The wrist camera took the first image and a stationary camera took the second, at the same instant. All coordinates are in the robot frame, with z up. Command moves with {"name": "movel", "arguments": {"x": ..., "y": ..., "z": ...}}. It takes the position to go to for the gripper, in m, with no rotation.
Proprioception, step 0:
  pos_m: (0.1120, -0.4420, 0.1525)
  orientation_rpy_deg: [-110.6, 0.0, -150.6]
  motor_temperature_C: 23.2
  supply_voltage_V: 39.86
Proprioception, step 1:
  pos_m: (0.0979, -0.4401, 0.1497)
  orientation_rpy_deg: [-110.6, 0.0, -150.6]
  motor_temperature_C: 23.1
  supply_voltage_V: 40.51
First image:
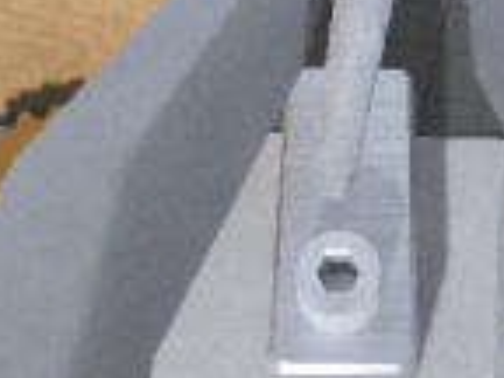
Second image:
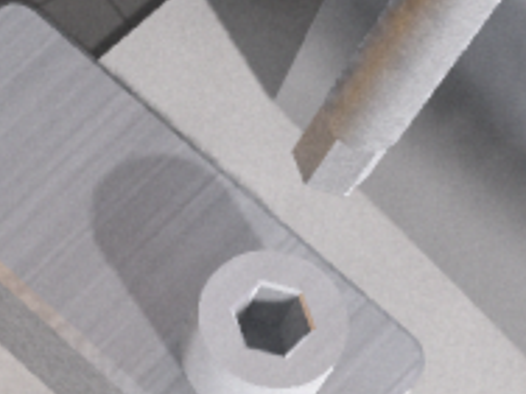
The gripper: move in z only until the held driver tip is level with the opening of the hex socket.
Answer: {"name": "movel", "arguments": {"x": 0.0979, "y": -0.4401, "z": 0.1154}}
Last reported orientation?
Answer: [-110.6, 0.0, -150.6]
